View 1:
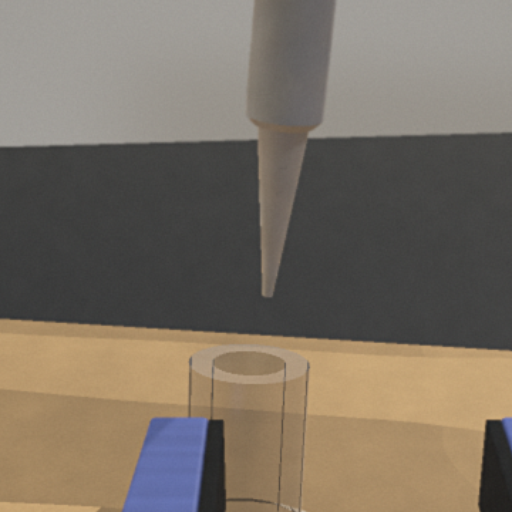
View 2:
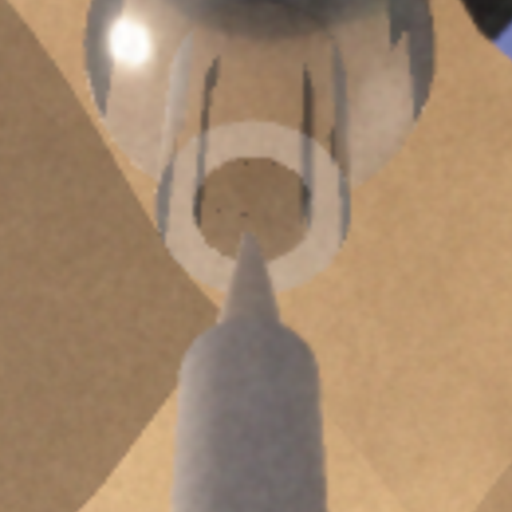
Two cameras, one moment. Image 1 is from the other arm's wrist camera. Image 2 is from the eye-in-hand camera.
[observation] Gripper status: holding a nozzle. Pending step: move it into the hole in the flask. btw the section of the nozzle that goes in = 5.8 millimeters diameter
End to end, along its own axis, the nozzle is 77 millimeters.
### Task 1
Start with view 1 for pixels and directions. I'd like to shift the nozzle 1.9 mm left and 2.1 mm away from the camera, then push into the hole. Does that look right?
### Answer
Not yet. Swing the nozzle's rear end 3 degrees left and 5 degrees away from the camera, pivoting on its leading end. Then make that move, and guide it straight in.
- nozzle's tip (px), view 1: [267, 295]
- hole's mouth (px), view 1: [249, 363]
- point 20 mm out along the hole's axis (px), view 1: [255, 202]
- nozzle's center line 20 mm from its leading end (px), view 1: [283, 128]
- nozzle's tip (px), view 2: [249, 239]
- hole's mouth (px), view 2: [253, 210]
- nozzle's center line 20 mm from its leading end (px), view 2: [249, 370]
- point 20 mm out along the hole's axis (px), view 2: [247, 354]
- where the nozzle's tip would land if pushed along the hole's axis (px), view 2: [252, 176]
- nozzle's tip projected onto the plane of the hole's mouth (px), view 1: [264, 369]
